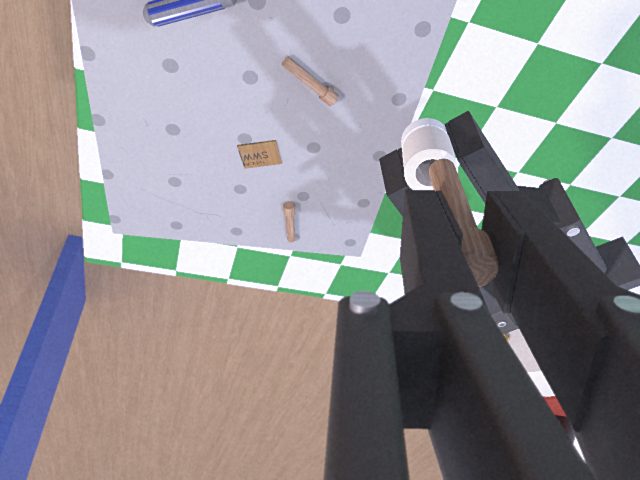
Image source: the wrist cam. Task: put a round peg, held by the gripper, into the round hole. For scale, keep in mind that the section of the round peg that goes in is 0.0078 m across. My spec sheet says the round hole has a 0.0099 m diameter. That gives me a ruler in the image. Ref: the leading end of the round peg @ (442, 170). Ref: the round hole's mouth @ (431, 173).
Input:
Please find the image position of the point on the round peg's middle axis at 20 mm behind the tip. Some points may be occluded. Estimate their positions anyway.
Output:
(453, 206)
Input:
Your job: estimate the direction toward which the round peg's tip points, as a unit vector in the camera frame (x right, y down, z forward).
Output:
[0.02, -0.59, 0.81]
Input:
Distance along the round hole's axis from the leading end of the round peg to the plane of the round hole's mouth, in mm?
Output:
6.3 mm
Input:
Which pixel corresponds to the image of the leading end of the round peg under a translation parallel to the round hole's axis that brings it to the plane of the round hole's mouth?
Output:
(439, 160)
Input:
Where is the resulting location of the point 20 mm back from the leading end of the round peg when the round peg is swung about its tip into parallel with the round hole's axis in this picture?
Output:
(450, 207)
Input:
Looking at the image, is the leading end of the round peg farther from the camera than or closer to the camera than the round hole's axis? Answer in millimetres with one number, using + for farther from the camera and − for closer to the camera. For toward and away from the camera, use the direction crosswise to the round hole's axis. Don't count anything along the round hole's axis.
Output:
-3.9
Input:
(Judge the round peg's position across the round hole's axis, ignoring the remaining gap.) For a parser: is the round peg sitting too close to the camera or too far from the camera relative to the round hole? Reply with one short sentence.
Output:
It is too close to the camera.
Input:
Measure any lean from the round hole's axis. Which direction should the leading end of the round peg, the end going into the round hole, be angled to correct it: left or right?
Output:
right
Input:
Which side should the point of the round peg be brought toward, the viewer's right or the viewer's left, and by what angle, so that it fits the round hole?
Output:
The viewer's right, 3°
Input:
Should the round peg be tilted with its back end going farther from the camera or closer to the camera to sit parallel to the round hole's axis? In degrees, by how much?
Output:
0°
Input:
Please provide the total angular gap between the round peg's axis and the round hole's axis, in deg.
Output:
3
